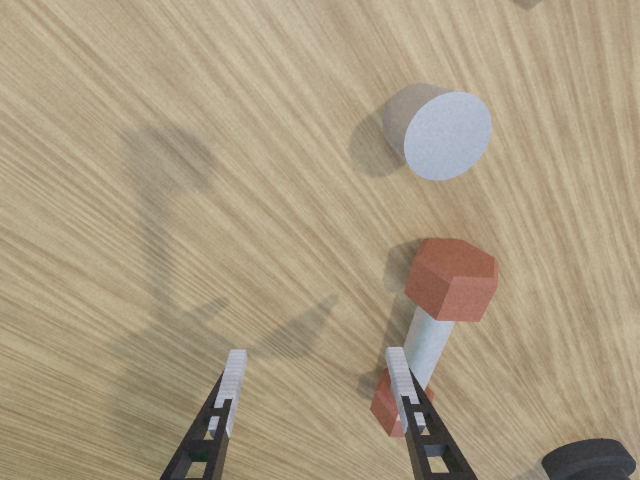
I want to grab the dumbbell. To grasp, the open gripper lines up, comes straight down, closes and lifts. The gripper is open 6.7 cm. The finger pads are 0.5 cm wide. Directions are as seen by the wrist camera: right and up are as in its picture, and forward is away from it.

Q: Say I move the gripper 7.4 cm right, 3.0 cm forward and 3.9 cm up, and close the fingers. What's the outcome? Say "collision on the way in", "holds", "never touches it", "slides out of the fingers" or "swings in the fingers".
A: swings in the fingers

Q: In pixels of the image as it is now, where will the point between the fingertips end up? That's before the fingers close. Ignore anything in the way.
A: (444, 267)

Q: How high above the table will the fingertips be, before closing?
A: 1.7 cm

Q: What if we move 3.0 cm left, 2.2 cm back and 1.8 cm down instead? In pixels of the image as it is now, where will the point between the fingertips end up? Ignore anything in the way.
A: (243, 417)

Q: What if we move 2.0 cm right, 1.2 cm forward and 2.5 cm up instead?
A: (354, 295)

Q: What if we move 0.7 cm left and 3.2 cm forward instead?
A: (304, 331)

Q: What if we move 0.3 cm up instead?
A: (316, 346)

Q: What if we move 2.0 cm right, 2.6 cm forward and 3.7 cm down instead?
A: (352, 398)
